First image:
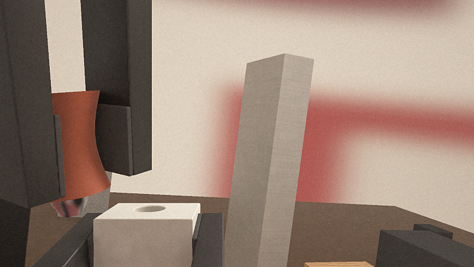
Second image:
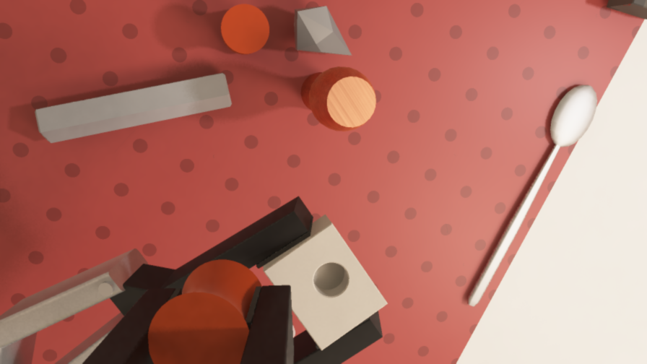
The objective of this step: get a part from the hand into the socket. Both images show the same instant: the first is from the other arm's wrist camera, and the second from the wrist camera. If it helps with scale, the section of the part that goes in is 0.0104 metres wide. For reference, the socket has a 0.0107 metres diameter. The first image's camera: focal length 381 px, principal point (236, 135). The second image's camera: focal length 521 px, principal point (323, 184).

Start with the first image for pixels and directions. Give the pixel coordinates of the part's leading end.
(71, 213)
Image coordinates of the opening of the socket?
(149, 208)
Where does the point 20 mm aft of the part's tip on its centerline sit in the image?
(62, 145)
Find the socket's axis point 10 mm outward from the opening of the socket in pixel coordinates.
(149, 180)
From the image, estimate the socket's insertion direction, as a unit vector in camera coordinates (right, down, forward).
[0.00, 1.00, 0.02]
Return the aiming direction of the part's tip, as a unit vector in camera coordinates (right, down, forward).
[0.07, 0.99, 0.13]
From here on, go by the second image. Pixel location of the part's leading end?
(227, 292)
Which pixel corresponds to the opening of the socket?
(331, 279)
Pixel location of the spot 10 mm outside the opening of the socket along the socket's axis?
(335, 290)
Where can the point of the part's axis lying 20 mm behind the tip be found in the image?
(213, 317)
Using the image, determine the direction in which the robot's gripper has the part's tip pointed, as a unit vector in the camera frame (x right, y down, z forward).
[0.00, -0.12, 0.99]
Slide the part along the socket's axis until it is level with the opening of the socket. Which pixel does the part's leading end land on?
(228, 287)
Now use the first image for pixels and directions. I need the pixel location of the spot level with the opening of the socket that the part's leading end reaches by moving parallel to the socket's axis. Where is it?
(71, 228)
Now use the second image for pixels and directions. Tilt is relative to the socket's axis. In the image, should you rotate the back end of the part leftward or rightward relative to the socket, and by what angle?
Rightward, 7°
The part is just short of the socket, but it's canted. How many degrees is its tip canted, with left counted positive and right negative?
-7°
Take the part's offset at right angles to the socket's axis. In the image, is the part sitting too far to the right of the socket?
No
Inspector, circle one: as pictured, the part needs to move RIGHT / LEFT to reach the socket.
Right
